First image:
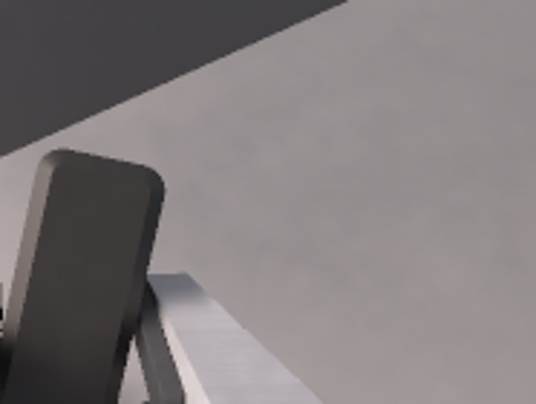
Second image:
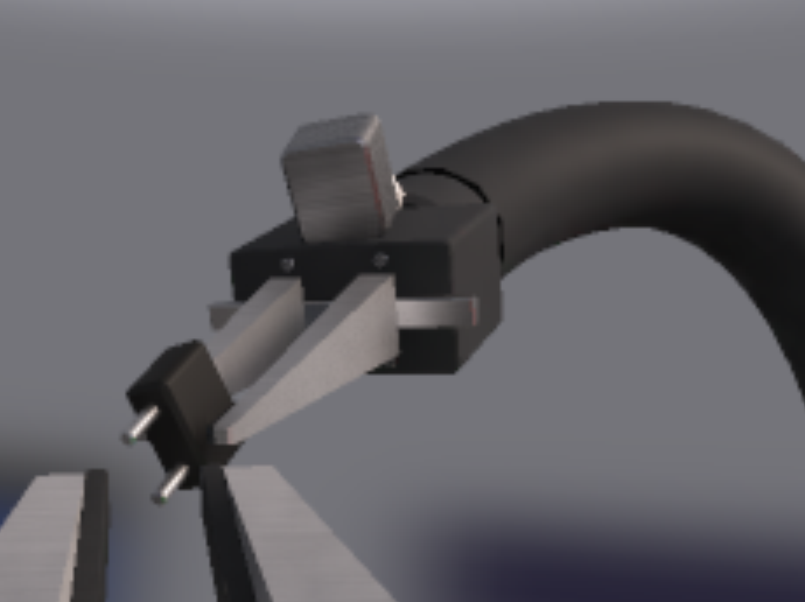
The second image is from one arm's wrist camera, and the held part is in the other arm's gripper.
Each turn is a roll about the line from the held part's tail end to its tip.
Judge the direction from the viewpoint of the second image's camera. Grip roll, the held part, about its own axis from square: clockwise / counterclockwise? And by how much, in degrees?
14.8 degrees counterclockwise
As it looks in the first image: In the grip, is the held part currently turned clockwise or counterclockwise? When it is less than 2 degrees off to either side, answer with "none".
Clockwise
